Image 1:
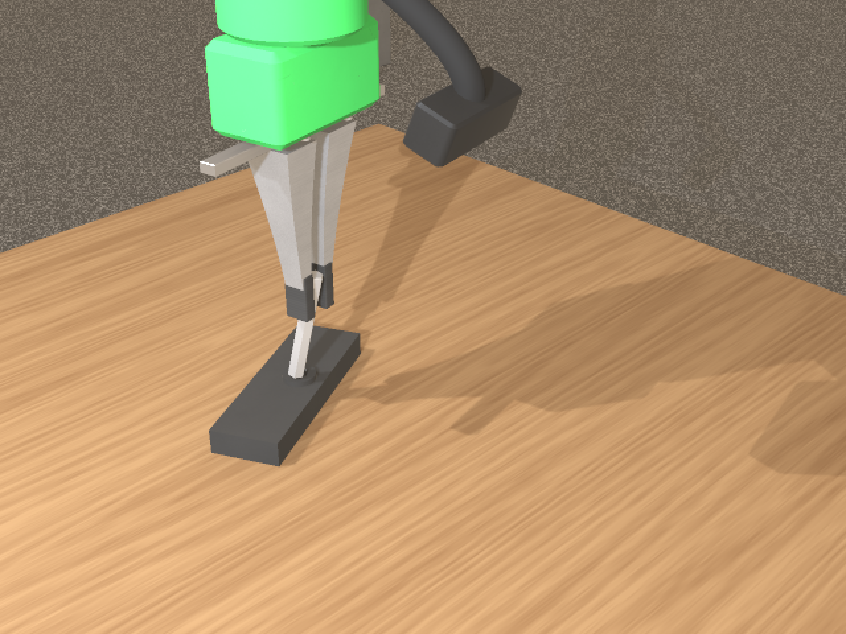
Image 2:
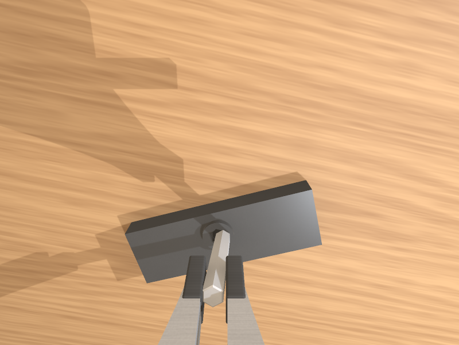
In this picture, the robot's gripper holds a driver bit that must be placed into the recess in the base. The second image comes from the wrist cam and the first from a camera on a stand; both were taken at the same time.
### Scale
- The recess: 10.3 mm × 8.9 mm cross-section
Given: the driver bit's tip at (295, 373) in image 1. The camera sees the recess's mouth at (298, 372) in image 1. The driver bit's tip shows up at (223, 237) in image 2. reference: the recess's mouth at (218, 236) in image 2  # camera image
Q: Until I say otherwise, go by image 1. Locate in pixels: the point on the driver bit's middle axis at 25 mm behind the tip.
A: (302, 339)
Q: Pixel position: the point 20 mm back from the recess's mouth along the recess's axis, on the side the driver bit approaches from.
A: (296, 342)
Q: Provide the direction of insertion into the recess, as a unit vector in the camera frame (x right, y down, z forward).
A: [0.00, 0.87, 0.49]
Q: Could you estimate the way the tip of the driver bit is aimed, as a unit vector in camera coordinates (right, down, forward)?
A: [-0.21, 0.81, 0.55]
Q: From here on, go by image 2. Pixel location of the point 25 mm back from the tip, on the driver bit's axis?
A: (220, 253)
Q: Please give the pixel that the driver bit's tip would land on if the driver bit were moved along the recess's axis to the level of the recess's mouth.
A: (223, 236)
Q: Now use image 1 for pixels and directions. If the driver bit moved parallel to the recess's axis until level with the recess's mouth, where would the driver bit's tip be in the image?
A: (295, 375)
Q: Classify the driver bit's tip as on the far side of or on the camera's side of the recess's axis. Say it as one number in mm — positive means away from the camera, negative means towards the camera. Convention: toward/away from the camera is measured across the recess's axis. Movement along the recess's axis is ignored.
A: -2.5
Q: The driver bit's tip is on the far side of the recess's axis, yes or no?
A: No
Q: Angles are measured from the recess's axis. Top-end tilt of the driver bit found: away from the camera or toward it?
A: The top end is tilted 6° toward the camera.
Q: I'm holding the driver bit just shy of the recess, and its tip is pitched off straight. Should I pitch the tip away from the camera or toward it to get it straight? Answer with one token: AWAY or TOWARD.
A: TOWARD
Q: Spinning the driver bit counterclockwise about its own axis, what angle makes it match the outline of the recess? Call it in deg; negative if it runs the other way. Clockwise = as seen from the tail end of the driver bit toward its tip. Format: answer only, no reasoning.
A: 15
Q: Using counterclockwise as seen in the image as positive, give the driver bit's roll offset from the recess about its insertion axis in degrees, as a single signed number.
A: -15
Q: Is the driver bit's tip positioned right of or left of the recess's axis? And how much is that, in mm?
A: 1.8 mm left
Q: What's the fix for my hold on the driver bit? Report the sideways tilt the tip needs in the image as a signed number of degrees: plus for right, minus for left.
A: 12°
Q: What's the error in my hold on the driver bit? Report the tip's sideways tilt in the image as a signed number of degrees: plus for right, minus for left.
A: -12°
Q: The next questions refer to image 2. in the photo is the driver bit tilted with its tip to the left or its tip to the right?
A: right
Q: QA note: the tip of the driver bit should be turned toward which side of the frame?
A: Left
